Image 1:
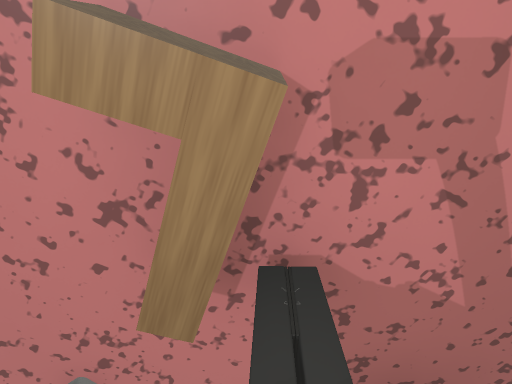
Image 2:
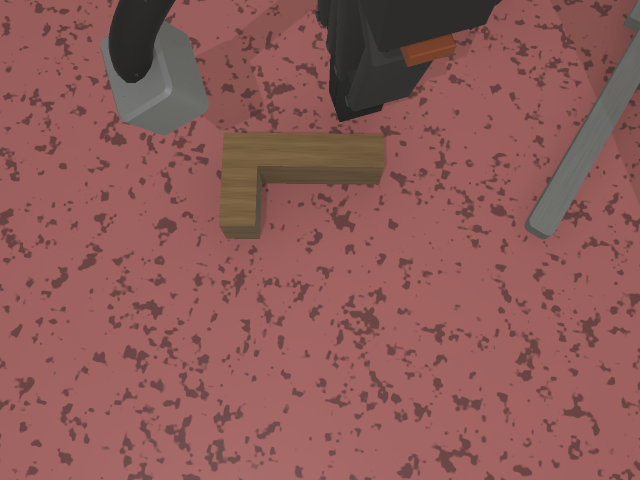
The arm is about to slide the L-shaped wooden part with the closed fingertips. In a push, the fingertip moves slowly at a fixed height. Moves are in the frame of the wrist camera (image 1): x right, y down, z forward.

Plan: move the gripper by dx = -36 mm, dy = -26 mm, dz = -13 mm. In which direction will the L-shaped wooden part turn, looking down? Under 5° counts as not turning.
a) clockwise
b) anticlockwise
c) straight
a
